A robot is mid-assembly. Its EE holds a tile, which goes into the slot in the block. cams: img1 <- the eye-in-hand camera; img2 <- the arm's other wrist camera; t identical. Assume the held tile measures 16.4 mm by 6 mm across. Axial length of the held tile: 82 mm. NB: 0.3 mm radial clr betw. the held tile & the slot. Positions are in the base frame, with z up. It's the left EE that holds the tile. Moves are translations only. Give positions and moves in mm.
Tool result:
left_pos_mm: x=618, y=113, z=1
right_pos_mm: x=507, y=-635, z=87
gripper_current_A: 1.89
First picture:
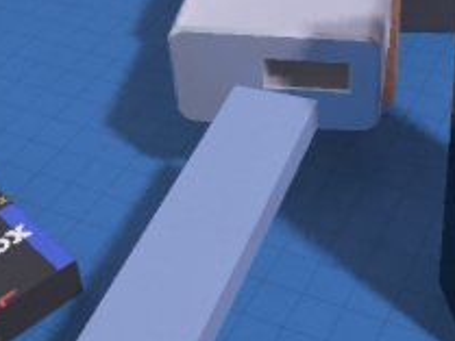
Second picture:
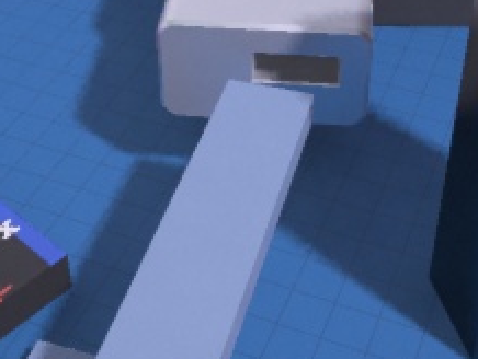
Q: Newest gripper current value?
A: 1.89 A

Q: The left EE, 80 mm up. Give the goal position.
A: x=618, y=113, z=81
